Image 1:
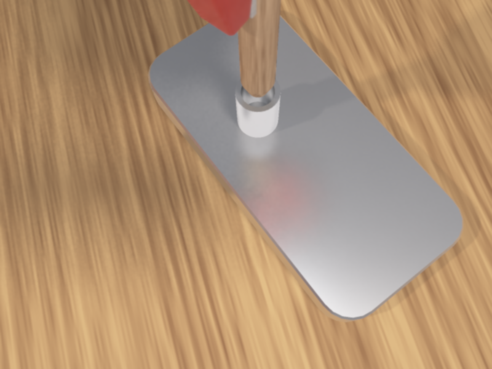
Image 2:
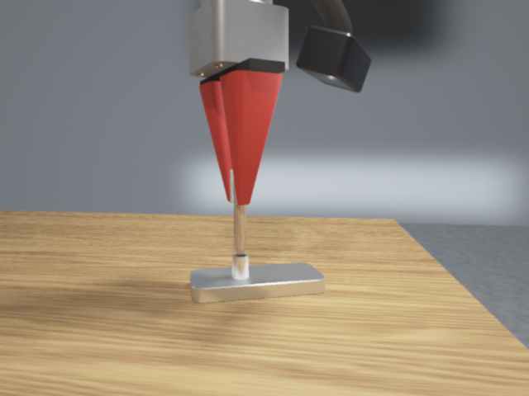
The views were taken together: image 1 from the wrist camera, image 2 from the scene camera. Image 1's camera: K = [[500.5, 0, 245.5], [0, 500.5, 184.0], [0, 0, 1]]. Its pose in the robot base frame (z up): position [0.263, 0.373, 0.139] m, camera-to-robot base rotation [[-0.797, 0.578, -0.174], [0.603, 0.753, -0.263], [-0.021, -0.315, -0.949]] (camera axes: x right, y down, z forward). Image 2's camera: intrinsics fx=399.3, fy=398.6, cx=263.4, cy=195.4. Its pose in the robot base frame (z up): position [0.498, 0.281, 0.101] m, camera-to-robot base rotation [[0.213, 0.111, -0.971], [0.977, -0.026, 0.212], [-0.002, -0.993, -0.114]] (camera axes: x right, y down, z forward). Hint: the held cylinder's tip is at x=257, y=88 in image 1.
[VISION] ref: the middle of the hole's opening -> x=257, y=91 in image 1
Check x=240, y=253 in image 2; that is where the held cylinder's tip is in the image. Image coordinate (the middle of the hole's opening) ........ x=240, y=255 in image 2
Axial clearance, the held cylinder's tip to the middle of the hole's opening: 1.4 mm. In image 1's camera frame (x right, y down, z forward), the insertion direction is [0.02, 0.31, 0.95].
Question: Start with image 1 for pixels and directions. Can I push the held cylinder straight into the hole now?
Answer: Yes. It's lined up and straight, so slide it straight in.
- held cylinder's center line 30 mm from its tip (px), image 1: x=258, y=11
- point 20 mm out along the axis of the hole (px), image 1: x=258, y=45
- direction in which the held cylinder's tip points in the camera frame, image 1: [0.02, 0.32, 0.95]
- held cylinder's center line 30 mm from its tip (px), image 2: x=239, y=211
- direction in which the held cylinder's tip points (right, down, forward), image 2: [0.00, 0.99, 0.11]
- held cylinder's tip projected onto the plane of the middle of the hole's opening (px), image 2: x=240, y=255
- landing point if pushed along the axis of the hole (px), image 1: x=257, y=91
